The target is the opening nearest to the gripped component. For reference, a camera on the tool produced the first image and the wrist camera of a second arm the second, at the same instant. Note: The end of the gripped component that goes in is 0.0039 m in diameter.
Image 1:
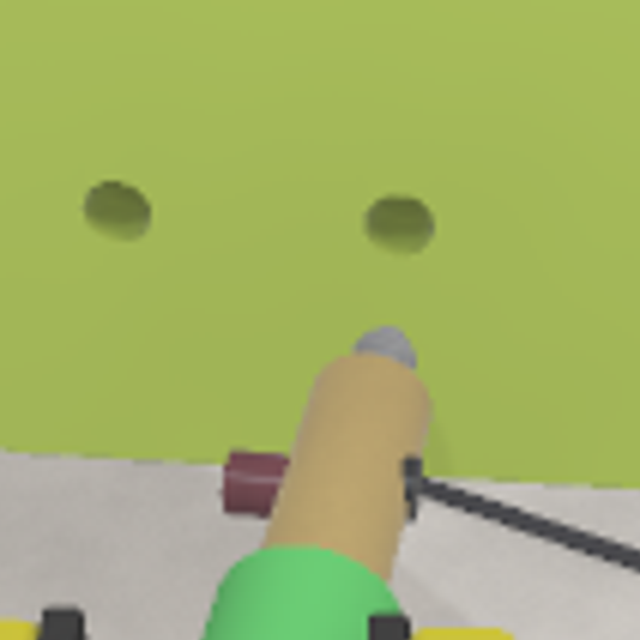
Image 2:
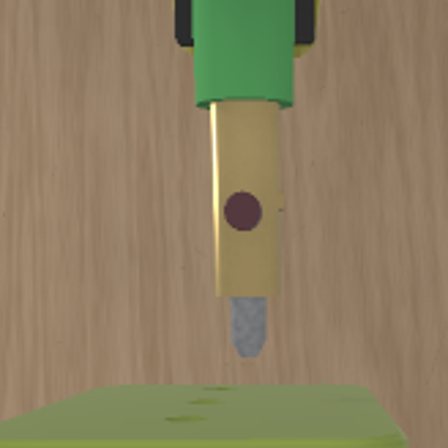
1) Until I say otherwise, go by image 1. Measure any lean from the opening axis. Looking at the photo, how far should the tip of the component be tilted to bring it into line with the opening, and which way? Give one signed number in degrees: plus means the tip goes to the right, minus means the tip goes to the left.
-4°
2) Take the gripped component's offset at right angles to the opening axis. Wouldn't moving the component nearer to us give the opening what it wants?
Yes
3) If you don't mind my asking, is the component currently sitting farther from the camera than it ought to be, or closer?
farther
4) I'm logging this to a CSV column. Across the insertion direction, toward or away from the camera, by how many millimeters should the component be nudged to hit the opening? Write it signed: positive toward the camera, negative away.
4.8
